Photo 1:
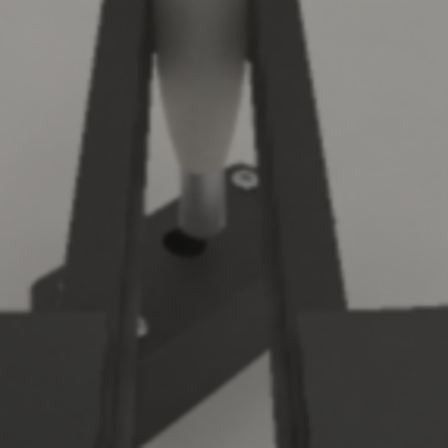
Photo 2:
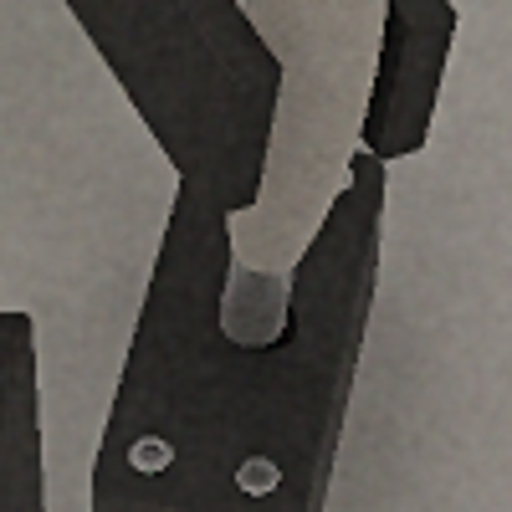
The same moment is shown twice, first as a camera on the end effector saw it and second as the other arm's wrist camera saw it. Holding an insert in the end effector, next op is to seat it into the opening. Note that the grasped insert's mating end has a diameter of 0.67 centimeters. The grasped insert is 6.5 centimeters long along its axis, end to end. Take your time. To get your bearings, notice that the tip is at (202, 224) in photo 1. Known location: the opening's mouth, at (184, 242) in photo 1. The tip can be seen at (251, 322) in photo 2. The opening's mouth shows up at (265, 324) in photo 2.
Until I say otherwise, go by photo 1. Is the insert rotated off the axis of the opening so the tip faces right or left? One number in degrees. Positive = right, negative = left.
+7.4

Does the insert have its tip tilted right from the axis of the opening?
yes

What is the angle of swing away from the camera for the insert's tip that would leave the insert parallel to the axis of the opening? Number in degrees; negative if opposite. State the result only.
-1.1

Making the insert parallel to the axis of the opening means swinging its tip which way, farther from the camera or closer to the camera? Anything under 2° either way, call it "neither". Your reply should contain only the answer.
neither

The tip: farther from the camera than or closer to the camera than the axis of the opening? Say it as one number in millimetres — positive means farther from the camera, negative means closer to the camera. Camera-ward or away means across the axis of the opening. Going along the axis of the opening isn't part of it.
+1.1

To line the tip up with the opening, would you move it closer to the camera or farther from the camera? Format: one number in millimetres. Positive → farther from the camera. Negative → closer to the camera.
-1.1
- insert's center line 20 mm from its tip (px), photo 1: (201, 117)
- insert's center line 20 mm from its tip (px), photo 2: (276, 197)
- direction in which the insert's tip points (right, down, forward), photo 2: [-0.16, 0.68, 0.72]
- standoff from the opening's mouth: 3.2 mm
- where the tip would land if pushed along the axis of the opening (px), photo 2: (250, 339)
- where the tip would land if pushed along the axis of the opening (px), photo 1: (199, 240)
